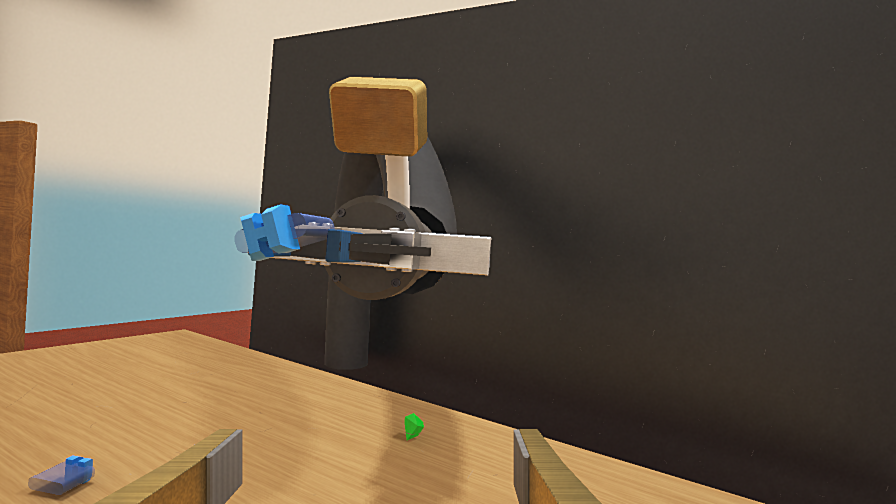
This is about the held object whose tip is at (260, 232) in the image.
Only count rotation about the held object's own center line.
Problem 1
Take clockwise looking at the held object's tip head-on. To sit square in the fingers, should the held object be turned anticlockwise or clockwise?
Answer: Clockwise
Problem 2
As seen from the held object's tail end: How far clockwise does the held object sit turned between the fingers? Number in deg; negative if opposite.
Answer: 20
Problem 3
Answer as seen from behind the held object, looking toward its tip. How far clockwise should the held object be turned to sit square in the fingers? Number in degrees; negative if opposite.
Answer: -20
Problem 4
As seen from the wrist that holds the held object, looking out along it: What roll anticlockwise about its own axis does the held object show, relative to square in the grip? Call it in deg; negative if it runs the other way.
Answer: -20
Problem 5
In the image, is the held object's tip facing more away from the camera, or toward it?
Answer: Toward
